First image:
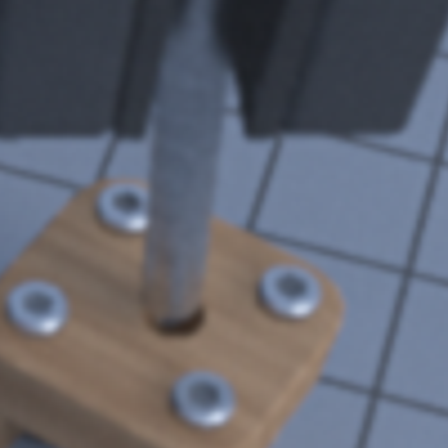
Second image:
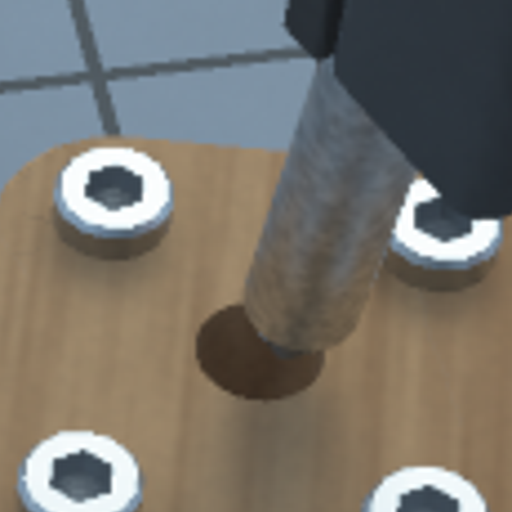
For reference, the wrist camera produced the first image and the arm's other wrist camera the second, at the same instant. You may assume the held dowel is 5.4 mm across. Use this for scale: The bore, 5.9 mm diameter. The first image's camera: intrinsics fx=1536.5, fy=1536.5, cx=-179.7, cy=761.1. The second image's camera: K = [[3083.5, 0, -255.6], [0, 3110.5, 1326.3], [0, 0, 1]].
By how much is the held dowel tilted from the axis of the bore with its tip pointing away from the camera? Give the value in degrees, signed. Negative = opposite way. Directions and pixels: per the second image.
5
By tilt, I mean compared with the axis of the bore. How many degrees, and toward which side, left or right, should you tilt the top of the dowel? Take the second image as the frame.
6 degrees, left
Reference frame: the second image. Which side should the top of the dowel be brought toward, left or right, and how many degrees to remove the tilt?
Left, 6°
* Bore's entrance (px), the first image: (173, 313)
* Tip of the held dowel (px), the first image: (168, 319)
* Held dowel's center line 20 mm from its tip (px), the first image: (185, 146)
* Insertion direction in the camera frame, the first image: [0.01, 0.44, 0.90]
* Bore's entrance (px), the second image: (260, 350)
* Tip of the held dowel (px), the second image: (285, 347)
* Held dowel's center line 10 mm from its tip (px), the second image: (340, 196)
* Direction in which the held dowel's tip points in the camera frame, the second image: [-0.07, 0.34, 0.94]
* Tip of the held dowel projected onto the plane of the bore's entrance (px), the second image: (284, 351)
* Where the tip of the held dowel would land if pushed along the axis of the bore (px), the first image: (167, 321)
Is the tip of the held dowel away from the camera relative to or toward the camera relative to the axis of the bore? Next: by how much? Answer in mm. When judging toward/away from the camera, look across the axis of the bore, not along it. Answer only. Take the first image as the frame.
Toward, 1.1 mm
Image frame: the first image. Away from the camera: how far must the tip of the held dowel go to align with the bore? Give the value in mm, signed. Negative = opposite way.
1.1
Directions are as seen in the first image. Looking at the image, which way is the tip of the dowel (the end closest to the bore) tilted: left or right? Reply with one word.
right
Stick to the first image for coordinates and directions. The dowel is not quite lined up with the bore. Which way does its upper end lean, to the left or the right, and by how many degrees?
To the left, 7°
